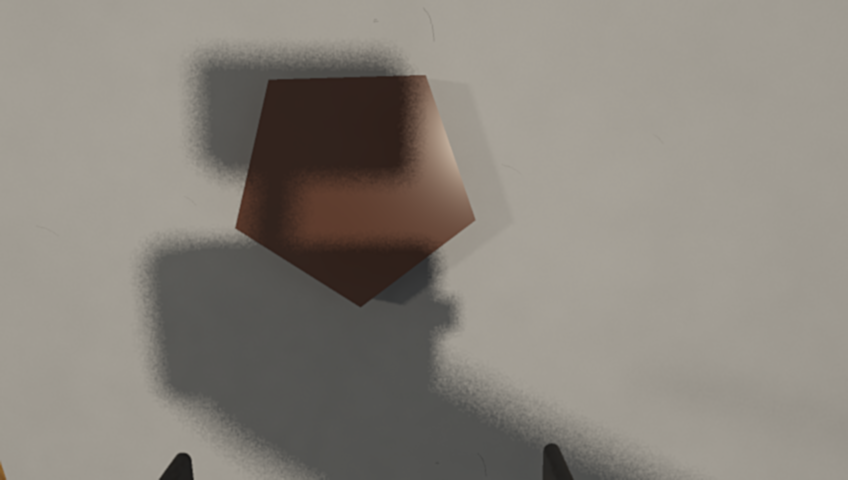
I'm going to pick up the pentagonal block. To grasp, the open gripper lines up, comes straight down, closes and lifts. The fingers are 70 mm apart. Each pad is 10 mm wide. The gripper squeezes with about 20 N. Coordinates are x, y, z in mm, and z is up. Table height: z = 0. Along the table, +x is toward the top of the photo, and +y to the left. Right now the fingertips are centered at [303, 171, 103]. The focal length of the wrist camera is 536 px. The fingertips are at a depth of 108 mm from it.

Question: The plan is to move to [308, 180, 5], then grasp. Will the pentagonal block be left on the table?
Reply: Yes.

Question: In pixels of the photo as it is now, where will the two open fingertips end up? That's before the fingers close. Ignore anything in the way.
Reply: [273, 297] and [459, 293]

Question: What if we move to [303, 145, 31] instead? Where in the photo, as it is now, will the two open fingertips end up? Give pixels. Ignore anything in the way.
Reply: [361, 335] and [571, 331]
